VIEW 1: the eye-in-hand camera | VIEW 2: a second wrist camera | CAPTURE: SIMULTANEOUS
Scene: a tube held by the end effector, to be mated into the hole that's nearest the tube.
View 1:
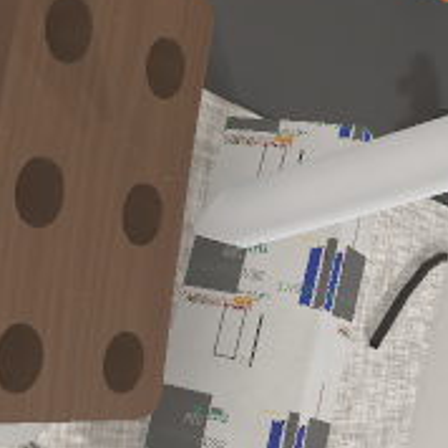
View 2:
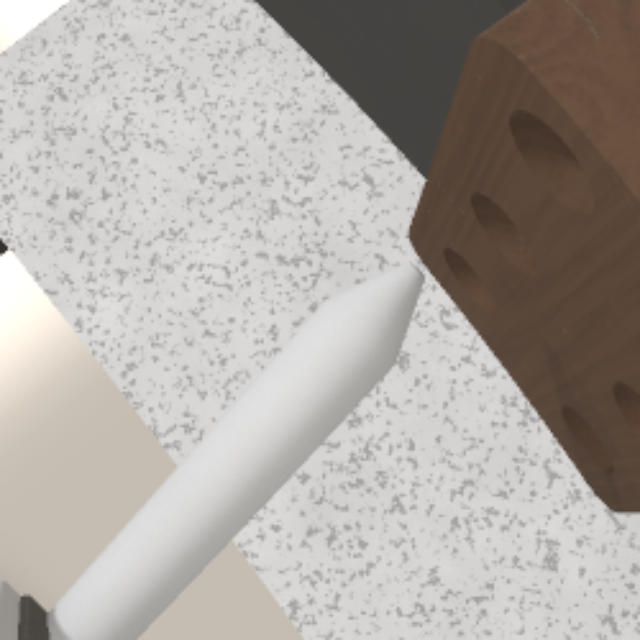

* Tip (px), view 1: (199, 227)
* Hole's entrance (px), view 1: (142, 214)
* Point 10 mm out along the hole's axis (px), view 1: (181, 219)
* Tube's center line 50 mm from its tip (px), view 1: (405, 166)
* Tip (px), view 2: (416, 269)
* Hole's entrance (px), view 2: (503, 233)
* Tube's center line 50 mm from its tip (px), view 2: (171, 539)
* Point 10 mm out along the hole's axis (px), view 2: (444, 278)
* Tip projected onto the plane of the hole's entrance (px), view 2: (489, 213)
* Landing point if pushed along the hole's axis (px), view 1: (151, 220)
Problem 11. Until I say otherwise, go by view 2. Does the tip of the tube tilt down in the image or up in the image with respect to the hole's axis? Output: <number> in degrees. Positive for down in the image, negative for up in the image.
-10
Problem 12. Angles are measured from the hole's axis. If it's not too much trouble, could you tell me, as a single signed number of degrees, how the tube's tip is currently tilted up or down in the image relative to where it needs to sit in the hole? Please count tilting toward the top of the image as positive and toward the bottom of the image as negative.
+10°
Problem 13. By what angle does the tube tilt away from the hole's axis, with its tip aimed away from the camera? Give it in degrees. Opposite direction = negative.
-16
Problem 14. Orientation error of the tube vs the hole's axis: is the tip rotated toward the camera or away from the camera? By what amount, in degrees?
Toward, 16 degrees
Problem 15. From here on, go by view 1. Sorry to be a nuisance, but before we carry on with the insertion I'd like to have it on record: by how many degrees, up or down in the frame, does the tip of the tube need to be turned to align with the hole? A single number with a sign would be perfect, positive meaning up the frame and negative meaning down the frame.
+17°
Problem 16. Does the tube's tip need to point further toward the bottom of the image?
No
